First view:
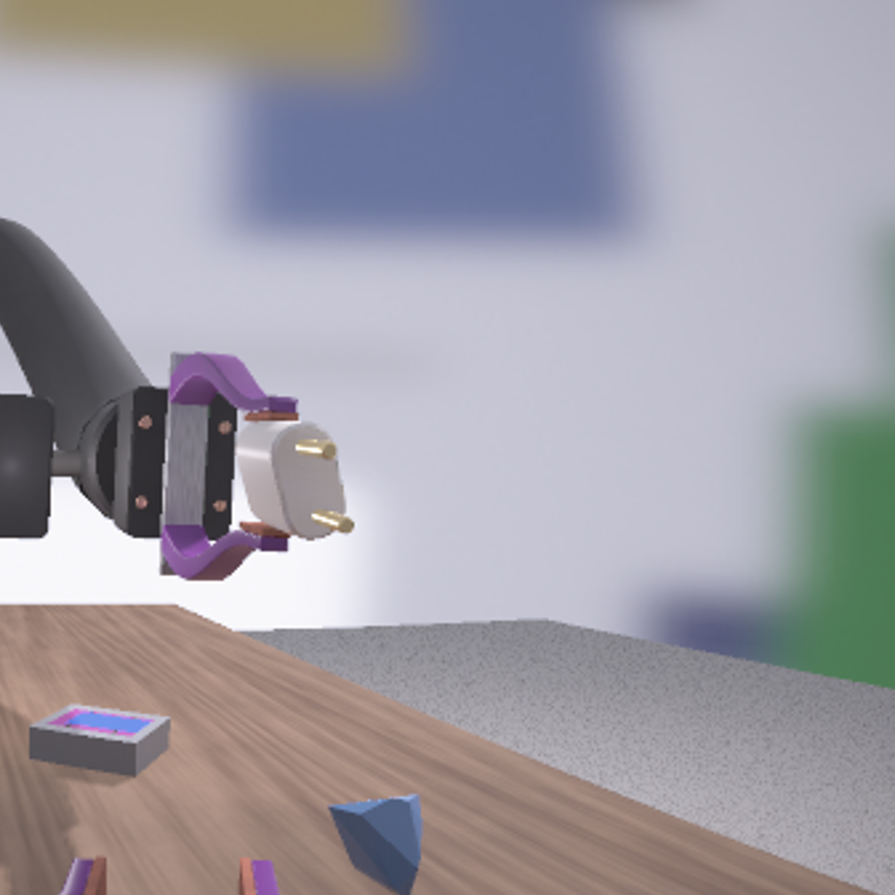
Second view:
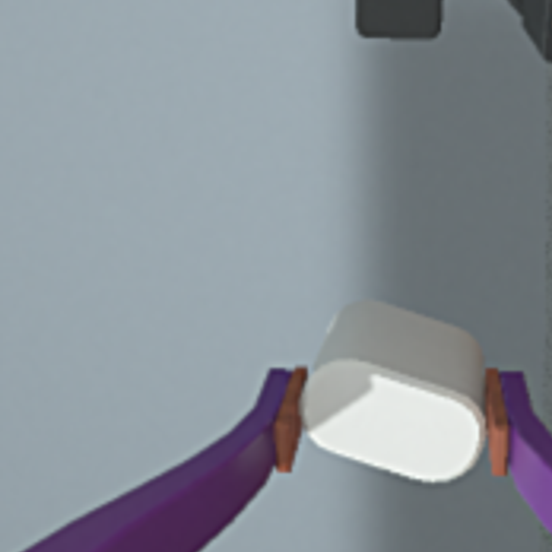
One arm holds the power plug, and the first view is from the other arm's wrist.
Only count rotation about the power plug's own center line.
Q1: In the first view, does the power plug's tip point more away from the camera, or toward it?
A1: Toward

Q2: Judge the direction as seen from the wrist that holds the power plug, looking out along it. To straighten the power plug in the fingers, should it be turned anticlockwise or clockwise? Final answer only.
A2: Anticlockwise

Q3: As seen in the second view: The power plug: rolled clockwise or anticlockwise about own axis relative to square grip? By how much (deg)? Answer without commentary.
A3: Clockwise, 19°
